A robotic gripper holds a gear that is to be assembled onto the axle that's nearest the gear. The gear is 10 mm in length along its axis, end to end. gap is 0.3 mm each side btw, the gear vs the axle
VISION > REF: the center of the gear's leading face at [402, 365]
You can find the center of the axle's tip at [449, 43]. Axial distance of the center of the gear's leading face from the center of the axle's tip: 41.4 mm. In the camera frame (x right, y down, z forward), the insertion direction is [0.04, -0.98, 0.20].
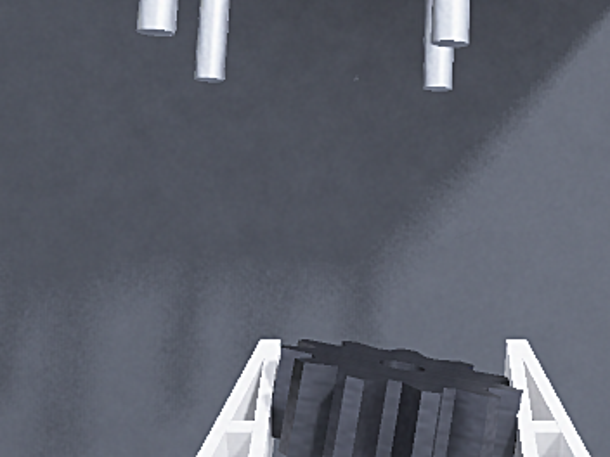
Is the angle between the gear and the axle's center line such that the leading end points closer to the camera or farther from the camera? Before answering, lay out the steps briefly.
If it were straight, the gear would be seen about 97° from end-on
It's seen about 99° from end-on
Its back end leans 99 - 97 = 2° farther from the camera, so its leading end points closer to the camera
Final answer: Closer

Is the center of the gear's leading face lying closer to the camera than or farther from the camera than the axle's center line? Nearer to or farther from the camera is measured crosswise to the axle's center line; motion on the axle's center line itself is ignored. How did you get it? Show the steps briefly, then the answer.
Leading end at [402, 365], axle at [449, 43]
Gap along the axis ≈ 41.4 mm
Pushed straight on, it lands at [413, 36]
Its miss has a component of 6.4 px closer to the camera
Scale that way ≈ 1.51 px/mm
Offset = 6.4 / 1.51 = 4.2 mm
Final answer: Closer

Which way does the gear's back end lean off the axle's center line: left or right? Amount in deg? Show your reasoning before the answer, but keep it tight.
Leading end at [402, 365]
10 mm back along its center line: [388, 450]
If it were straight, that would be at [398, 452]
The difference has a component of 10.7 px left
At about 8.27 px/mm, that's 10.7 / 8.27 = 1.3 mm
Its back end leans asin(1.3 / 10) = 7° that way, so its leading end points right
Final answer: Left, 7°
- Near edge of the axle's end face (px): [450, 39]
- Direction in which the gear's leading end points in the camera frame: [0.17, -0.97, 0.16]
